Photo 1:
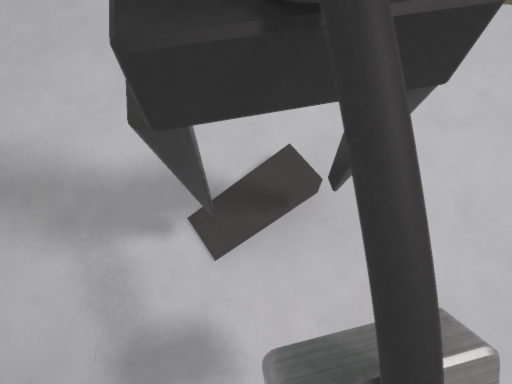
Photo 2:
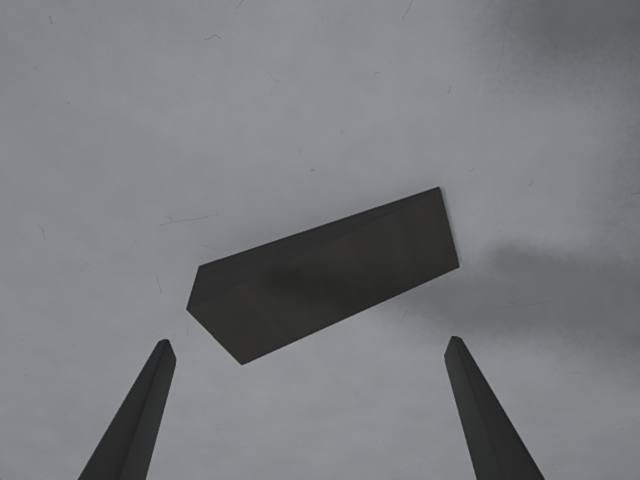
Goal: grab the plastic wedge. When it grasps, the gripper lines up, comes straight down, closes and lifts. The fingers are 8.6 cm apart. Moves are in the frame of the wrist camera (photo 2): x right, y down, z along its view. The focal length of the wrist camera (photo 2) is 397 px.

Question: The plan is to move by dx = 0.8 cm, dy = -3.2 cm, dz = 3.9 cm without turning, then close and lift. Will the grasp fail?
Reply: Yes

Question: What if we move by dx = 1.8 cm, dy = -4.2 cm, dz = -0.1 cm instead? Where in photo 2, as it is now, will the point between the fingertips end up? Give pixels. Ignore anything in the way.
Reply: (370, 213)

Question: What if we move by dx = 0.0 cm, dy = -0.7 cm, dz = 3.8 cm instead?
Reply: (313, 304)

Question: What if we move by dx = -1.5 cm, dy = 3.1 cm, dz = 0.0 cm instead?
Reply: (262, 446)

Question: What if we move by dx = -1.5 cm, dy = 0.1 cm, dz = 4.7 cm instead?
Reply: (279, 321)

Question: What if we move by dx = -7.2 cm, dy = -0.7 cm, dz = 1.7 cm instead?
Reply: (111, 314)

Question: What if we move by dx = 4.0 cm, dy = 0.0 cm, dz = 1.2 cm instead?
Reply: (428, 338)

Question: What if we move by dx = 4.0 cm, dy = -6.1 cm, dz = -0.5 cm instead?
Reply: (444, 149)
